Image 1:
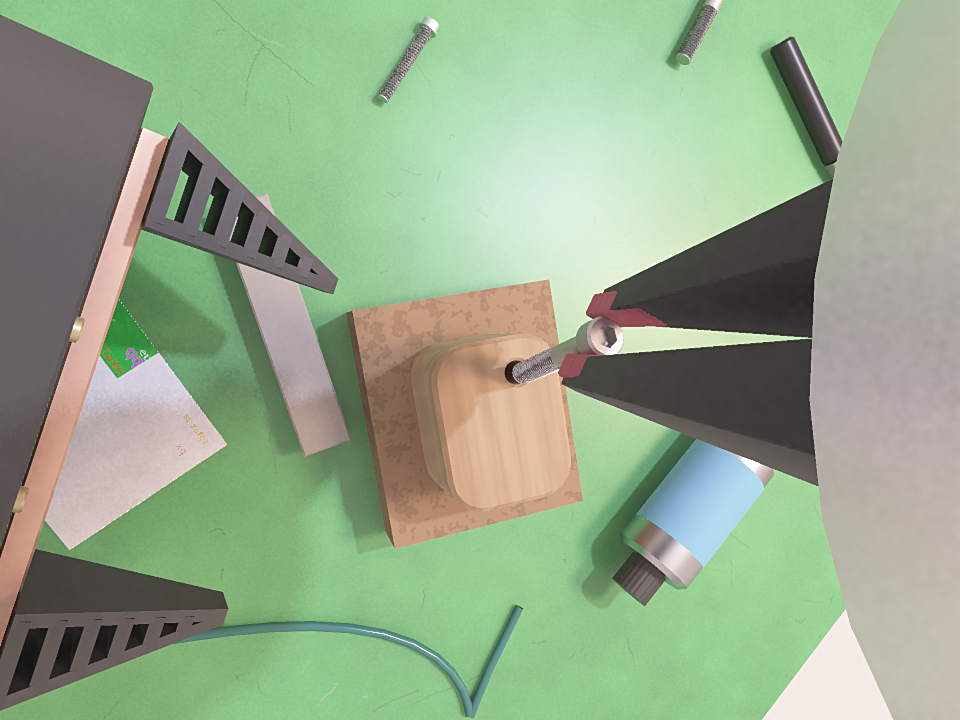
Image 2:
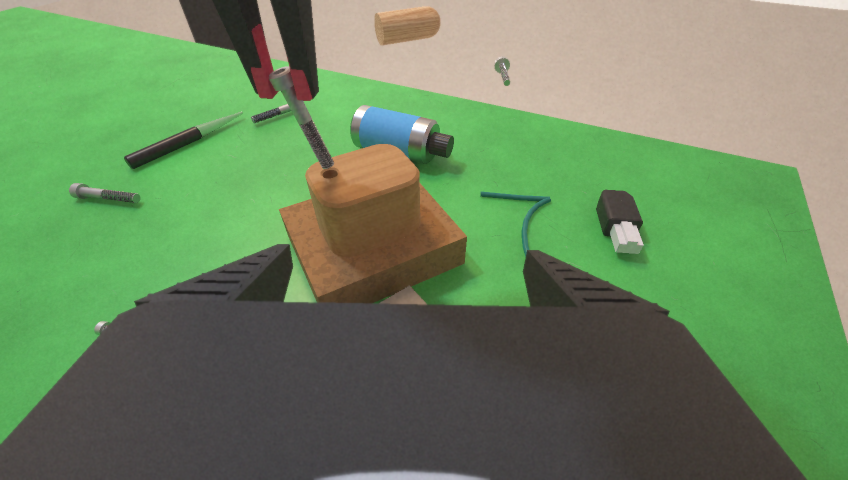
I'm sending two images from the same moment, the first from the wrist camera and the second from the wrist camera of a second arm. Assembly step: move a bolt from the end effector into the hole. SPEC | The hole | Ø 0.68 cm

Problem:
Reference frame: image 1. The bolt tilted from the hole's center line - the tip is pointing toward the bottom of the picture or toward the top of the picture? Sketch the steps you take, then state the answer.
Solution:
Tip at (521, 373)
30 mm back along its center line: (578, 348)
If it were straight, that would be at (566, 380)
The difference has a component of 33.1 px toward the top of the picture
At about 4.35 px/mm, that's 33.1 / 4.35 = 7.6 mm
Its rear end leans asin(7.6 / 30) = 15° that way, so its tip points toward the bottom of the picture
So: Down

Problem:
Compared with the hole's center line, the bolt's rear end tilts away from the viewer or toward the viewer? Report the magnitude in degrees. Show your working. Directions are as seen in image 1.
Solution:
Tip at (521, 373)
30 mm back along its center line: (578, 348)
If it were straight, that would be at (566, 380)
The difference has a component of 8.6 px away from the viewer
At about 4.01 px/mm, that's 8.6 / 4.01 = 2.1 mm
Its rear end leans asin(2.1 / 30) = 4° that way, so its tip points toward the viewer
So: Away, 4°
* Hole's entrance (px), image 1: (517, 372)
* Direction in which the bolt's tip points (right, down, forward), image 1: [-0.37, 0.20, 0.91]
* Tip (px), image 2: (328, 165)
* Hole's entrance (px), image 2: (329, 172)
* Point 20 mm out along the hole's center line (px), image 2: (321, 132)
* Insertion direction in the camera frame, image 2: [0.01, 0.70, 0.71]
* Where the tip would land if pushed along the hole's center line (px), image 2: (329, 172)
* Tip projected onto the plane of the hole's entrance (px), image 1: (517, 372)

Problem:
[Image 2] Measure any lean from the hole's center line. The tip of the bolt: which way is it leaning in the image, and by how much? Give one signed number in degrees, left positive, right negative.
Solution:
-14°

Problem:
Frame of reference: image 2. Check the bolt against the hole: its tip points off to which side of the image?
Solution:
Right
